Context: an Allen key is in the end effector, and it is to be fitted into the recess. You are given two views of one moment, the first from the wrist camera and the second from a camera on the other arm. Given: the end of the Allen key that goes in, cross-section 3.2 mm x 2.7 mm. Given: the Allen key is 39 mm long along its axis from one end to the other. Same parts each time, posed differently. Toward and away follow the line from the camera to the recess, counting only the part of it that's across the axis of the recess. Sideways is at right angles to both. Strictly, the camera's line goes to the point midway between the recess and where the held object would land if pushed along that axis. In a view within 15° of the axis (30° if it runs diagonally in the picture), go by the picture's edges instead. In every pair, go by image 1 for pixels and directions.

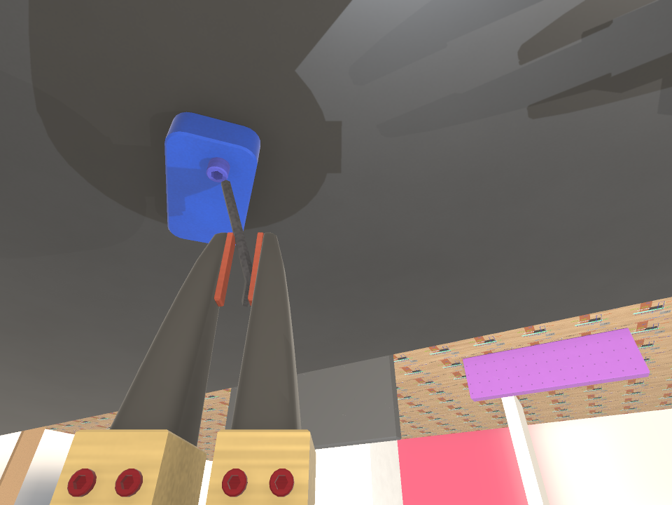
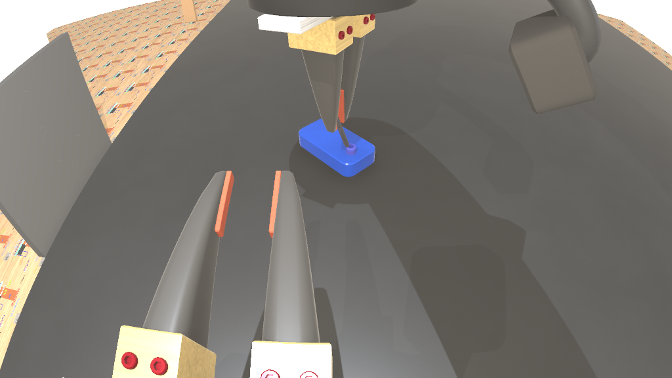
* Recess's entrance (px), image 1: (216, 175)
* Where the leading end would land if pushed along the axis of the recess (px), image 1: (226, 178)
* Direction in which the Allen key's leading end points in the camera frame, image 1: [-0.32, -0.82, 0.47]

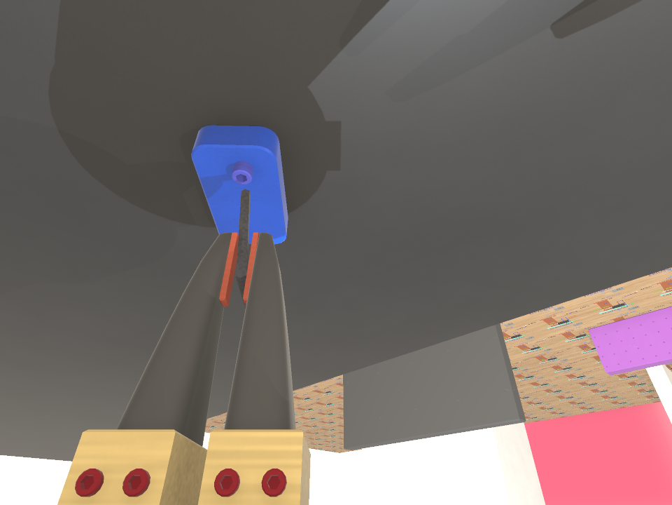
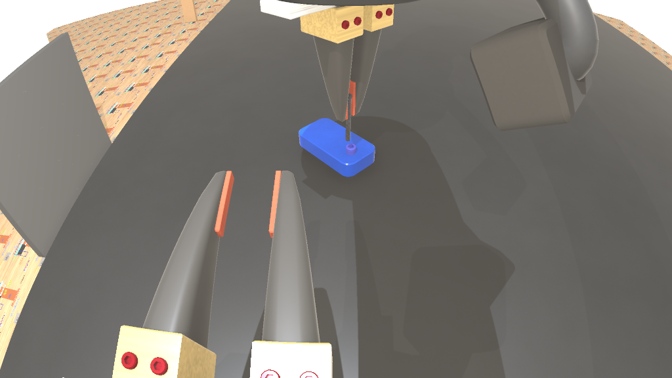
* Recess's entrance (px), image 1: (241, 178)
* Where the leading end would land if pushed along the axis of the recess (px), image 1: (248, 180)
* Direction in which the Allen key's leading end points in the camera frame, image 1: [-0.13, -0.72, 0.68]

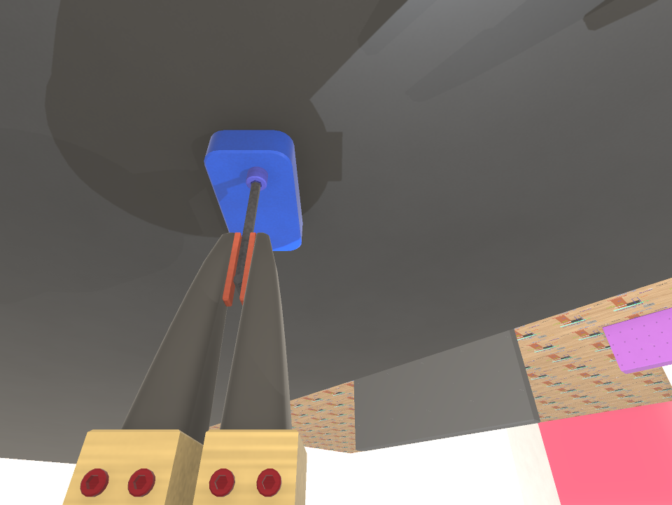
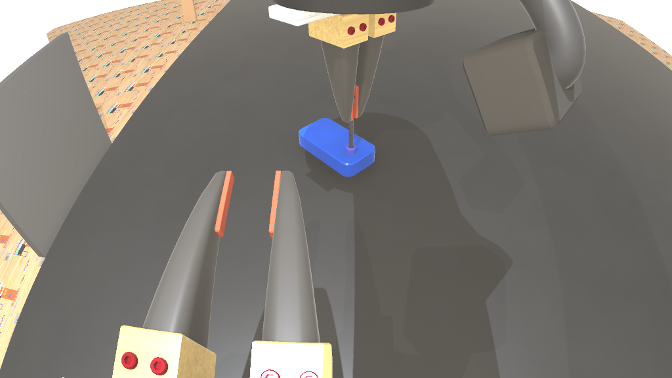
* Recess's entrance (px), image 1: (256, 184)
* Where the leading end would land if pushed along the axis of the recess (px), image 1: (256, 184)
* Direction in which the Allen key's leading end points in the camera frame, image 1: [0.00, -0.81, 0.58]
